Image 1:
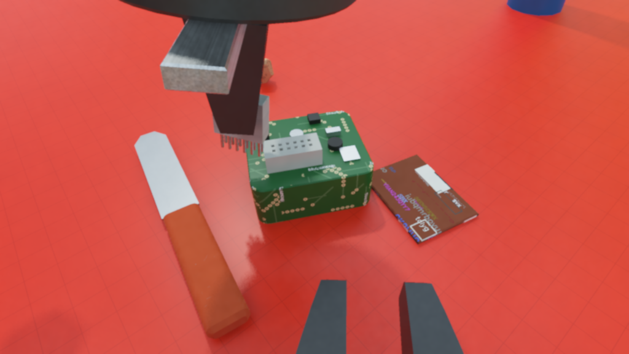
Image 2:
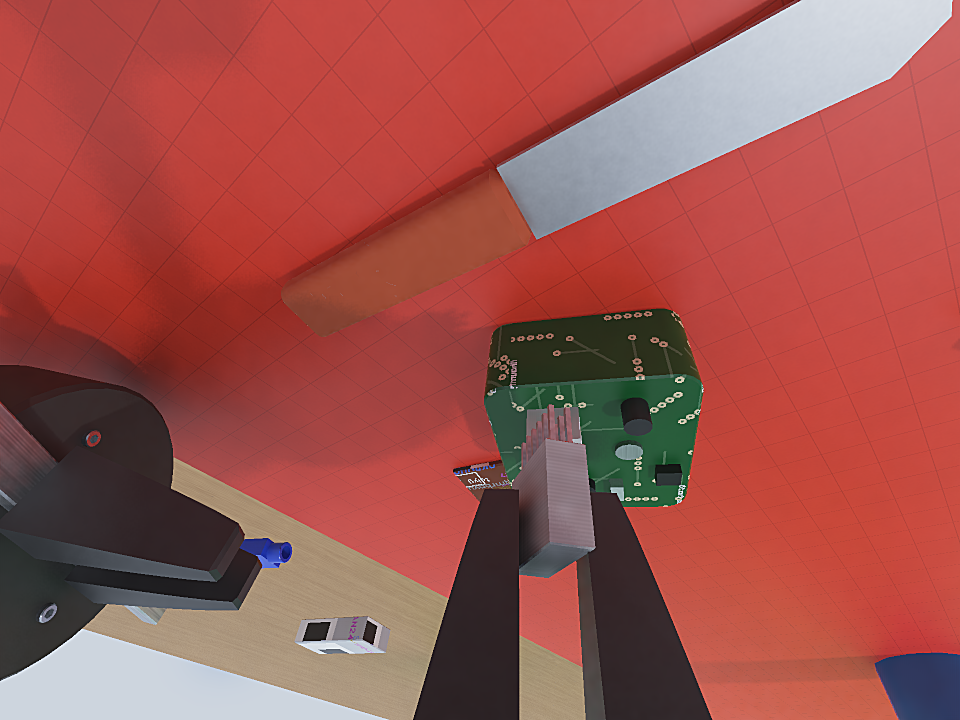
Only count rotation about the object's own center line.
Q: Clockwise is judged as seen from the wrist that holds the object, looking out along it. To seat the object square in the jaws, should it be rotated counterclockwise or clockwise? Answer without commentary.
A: counterclockwise
